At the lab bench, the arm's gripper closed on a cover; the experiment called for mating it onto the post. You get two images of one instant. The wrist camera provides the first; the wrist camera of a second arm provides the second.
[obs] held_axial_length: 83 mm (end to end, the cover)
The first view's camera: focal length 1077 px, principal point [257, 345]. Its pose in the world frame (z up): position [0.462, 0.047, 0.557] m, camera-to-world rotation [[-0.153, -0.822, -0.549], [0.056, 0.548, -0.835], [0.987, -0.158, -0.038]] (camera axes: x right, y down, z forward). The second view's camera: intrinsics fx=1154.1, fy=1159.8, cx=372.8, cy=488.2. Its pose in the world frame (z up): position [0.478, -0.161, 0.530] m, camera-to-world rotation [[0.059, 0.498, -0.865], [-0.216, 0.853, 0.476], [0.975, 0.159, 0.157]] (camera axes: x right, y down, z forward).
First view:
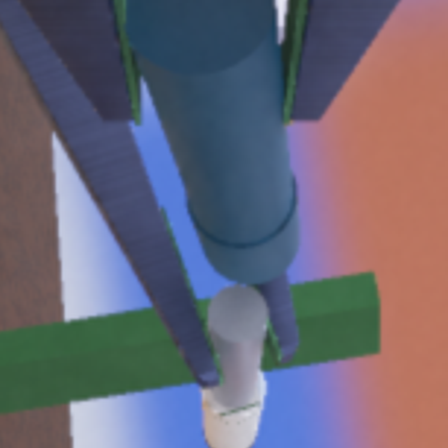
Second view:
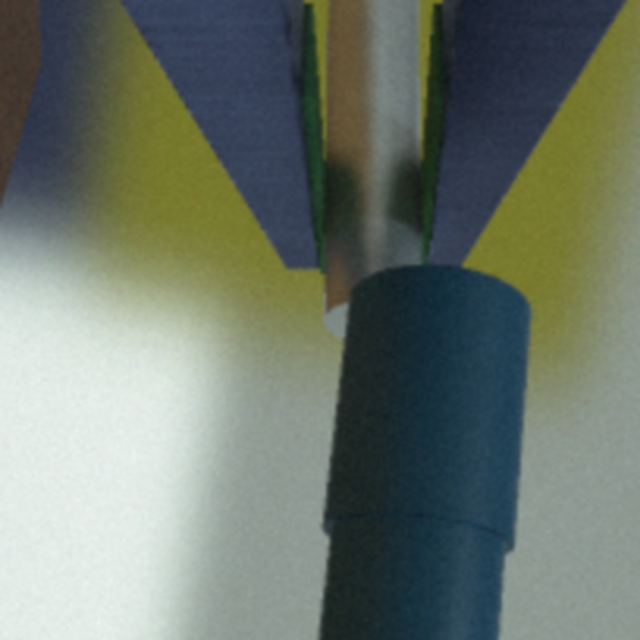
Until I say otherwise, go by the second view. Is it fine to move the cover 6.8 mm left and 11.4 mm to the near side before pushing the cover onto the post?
No. That move goes the wrong way. Tilt the cover's rear end 6° right, pivoting on its leading end. Shift the cover 6.8 mm left and 11.4 mm to the far side. Then push it straight on.
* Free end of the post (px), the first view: [238, 313]
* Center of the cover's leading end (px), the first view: [250, 237]
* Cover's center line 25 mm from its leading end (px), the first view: [240, 190]
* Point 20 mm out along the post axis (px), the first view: [240, 280]
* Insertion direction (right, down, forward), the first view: [-0.04, 0.24, 0.97]
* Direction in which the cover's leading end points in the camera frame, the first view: [0.06, 0.19, 0.98]
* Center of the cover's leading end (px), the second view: [440, 305]
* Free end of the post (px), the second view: [373, 322]
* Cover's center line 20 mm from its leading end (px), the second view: [421, 504]
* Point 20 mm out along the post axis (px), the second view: [373, 501]
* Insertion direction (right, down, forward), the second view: [0.00, -0.96, 0.28]
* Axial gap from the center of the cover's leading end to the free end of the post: 3.6 mm
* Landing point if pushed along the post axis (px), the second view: [439, 271]
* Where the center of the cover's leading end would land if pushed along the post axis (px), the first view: [250, 243]

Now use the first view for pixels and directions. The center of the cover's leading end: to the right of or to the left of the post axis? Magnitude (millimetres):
1.2 mm right

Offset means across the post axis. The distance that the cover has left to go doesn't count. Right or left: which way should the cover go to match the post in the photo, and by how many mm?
Left, 1.2 mm
